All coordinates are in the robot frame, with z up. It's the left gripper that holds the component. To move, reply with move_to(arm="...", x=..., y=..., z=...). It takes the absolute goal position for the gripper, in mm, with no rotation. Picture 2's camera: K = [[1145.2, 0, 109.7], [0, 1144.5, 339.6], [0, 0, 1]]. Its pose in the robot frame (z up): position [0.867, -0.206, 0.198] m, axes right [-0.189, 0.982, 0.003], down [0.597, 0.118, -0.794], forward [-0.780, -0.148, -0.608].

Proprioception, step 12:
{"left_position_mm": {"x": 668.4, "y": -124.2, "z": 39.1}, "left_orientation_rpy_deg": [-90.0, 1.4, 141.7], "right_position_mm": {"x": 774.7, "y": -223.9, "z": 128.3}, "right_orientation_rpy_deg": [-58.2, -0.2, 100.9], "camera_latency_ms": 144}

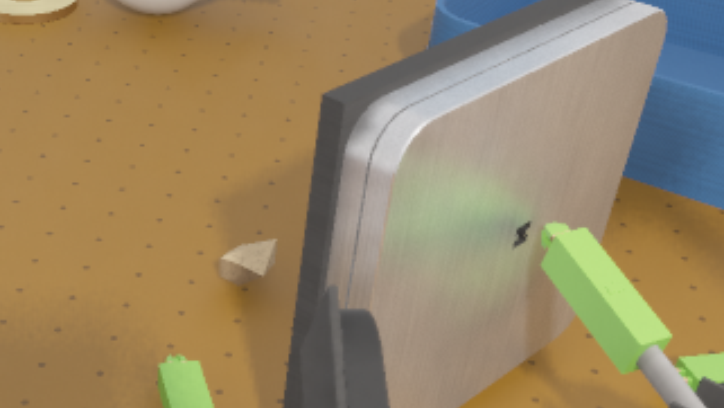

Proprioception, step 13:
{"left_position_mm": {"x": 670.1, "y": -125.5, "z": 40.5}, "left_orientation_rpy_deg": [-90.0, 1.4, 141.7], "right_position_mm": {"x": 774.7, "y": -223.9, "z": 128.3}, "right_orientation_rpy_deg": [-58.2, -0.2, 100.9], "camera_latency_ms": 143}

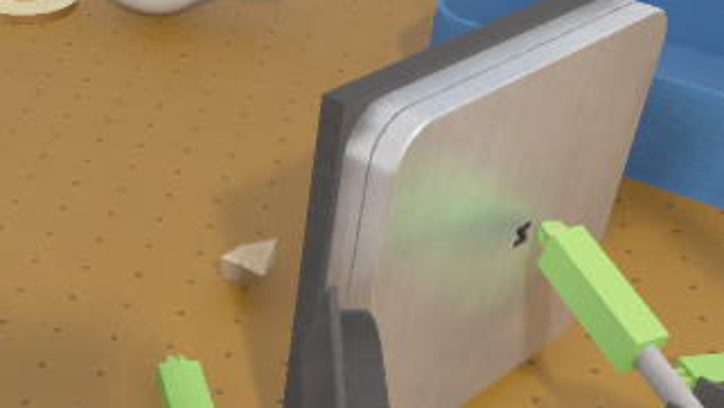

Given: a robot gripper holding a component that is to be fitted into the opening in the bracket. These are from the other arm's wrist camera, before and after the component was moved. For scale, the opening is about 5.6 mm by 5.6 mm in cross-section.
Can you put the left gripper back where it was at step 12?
move_to(arm="left", x=668.4, y=-124.2, z=39.1)
